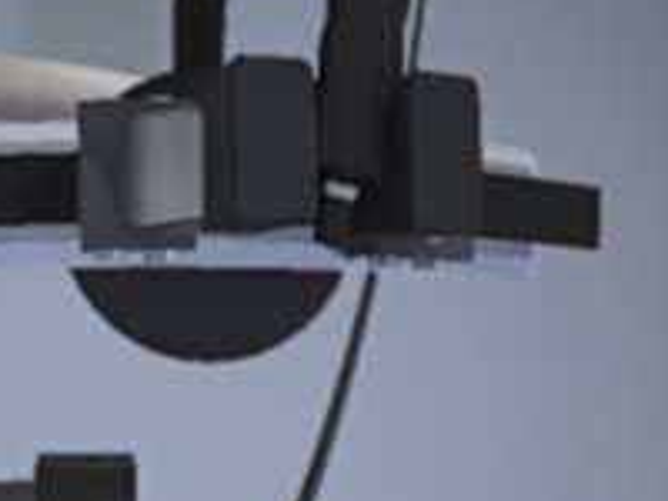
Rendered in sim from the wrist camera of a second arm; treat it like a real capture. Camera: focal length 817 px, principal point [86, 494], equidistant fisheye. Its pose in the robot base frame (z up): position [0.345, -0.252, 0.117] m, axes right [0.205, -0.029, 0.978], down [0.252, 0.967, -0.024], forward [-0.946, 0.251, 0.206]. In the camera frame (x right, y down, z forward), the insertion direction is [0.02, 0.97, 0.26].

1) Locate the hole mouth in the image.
[85, 459]
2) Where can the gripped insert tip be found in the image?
[329, 247]
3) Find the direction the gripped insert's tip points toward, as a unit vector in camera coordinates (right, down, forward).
[-0.17, 0.95, 0.24]
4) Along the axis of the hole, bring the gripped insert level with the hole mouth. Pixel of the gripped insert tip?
[324, 445]
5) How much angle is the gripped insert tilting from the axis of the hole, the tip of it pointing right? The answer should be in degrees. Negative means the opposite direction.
-11
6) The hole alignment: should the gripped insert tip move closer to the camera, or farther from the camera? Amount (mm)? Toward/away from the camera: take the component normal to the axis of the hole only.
9.6 mm closer
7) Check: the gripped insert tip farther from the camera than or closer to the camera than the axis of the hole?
Farther
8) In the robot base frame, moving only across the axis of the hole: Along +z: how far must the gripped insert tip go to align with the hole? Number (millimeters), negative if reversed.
-27.9
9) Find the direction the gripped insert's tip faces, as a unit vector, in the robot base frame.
[-0.02, 0.99, -0.14]
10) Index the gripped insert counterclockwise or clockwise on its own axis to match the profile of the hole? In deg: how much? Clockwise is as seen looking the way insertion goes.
Can't tell exactly from this view: somewhere between 23° clockwise and 22° counterclockwise. A closer look or another angle would help.
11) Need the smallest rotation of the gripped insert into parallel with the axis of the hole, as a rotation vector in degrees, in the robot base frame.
[11, 0, -1]
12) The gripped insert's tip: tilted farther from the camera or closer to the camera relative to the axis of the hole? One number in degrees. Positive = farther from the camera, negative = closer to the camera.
-3
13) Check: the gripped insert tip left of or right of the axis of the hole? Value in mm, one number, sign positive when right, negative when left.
26.2
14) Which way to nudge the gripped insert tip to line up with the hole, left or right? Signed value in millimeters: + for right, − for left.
-26.2
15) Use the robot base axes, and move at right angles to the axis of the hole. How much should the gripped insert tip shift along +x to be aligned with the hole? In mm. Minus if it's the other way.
-0.2
